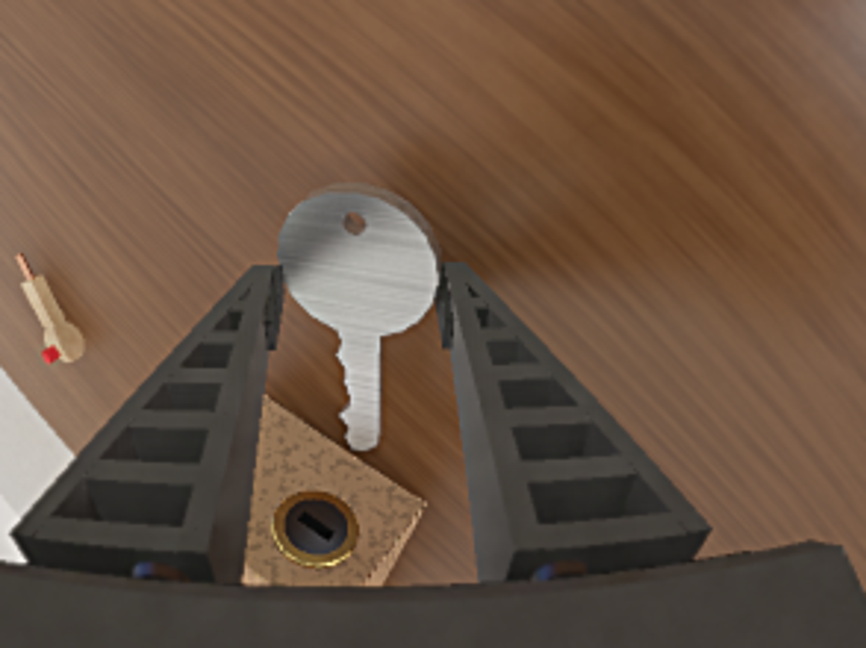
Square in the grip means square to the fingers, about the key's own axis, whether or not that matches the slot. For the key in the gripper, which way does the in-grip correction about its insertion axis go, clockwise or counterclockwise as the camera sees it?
counterclockwise
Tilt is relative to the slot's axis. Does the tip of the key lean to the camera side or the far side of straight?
It leans to the camera side, by 5°.
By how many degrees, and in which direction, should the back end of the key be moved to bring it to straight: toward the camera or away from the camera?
5°, toward the camera
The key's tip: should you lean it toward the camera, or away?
away
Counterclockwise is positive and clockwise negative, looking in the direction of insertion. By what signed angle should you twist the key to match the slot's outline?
-16°
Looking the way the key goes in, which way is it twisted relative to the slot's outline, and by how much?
Counterclockwise, 16°
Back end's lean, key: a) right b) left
b
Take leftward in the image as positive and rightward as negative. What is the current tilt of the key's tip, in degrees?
-12°
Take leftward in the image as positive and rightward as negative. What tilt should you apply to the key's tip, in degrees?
12°
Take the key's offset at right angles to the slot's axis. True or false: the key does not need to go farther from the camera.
True
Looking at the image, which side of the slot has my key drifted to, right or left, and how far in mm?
Right, 4 mm
